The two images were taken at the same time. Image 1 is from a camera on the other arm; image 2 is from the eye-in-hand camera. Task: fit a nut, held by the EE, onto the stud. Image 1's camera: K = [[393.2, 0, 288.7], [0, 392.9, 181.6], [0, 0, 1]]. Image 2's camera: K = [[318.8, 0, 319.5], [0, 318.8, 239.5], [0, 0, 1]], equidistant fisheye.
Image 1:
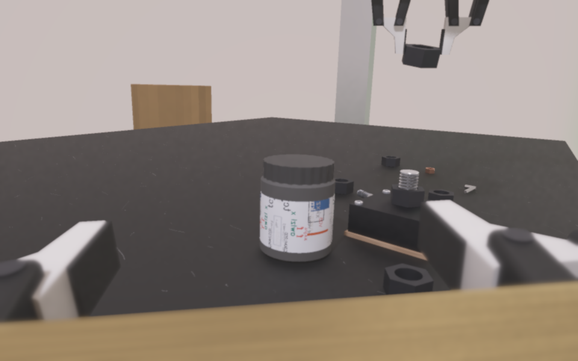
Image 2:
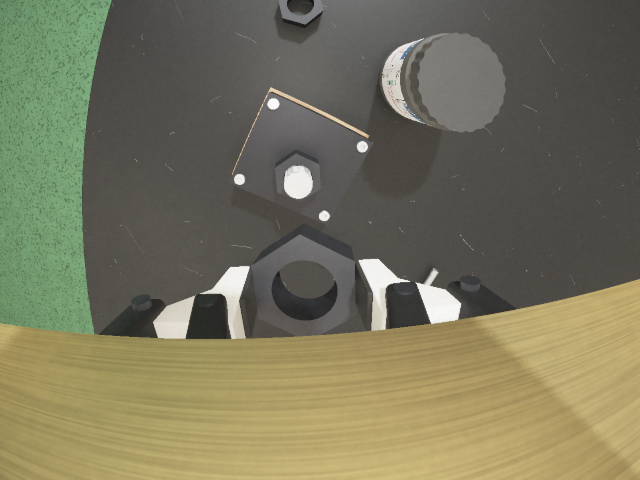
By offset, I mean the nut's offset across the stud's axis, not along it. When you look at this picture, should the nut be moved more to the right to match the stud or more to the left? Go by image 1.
right
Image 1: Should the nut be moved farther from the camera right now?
Yes
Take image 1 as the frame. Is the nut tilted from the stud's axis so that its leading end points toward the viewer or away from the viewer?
Away
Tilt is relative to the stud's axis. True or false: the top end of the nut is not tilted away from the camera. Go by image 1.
True
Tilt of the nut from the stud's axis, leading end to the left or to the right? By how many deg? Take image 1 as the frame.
7° left
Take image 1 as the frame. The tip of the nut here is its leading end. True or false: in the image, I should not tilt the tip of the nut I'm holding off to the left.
True
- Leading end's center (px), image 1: [418, 64]
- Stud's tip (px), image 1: [409, 171]
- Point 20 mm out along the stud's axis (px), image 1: [412, 147]
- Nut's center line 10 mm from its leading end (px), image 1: [421, 51]
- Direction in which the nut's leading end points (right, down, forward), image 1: [-0.08, 0.88, 0.46]
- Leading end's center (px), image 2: [308, 272]
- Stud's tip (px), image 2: [298, 185]
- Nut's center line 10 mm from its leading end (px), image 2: [305, 286]
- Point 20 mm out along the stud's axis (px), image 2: [298, 198]
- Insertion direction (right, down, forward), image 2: [-0.07, -0.46, 0.89]
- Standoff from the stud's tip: 86.1 mm
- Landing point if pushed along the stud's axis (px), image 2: [301, 184]
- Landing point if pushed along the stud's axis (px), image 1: [407, 171]
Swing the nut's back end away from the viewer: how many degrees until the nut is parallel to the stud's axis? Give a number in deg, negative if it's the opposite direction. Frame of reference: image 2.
+13
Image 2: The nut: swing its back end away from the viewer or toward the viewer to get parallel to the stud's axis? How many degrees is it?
13° away
